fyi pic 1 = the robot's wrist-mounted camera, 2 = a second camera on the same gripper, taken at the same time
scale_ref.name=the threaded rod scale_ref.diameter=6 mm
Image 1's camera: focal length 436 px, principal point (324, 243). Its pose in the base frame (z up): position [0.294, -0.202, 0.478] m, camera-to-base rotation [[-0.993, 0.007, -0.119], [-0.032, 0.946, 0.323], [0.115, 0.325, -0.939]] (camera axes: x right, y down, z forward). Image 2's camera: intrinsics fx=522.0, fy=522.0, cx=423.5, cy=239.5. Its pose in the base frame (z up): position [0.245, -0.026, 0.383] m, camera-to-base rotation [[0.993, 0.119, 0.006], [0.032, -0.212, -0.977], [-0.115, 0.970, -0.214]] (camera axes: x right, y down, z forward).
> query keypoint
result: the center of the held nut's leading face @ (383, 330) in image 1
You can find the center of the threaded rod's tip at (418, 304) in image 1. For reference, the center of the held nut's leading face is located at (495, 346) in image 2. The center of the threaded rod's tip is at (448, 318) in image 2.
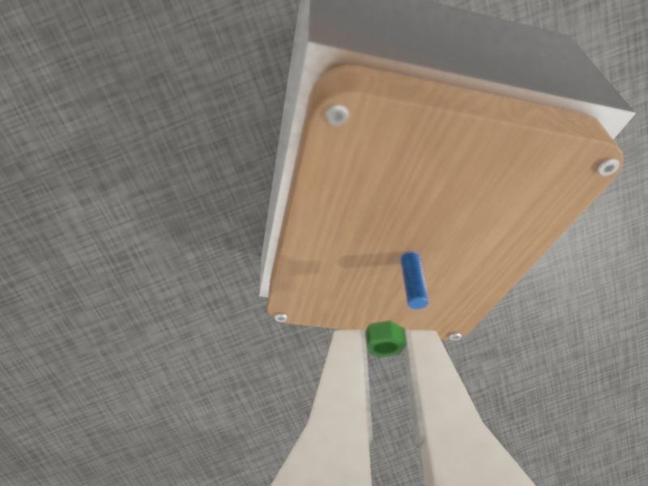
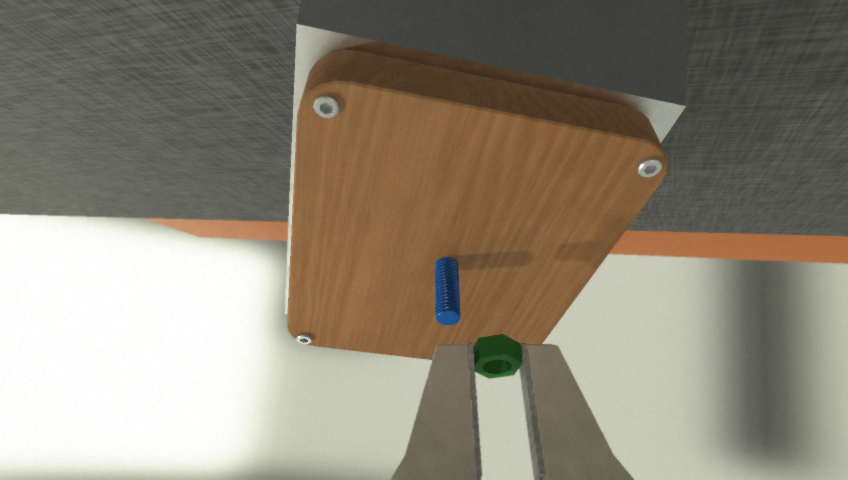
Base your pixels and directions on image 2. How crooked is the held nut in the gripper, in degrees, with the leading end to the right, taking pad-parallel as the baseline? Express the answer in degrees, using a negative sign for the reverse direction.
0
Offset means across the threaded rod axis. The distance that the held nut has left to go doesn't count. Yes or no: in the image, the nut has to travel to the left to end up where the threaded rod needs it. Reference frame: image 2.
Yes
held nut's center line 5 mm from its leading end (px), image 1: (385, 347)
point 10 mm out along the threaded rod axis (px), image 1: (424, 337)
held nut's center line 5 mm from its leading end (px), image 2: (497, 366)
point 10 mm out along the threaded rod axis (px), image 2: (449, 357)
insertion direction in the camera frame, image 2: [0.01, -0.74, 0.67]
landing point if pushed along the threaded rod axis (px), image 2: (492, 317)
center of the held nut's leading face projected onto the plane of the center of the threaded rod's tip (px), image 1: (380, 306)
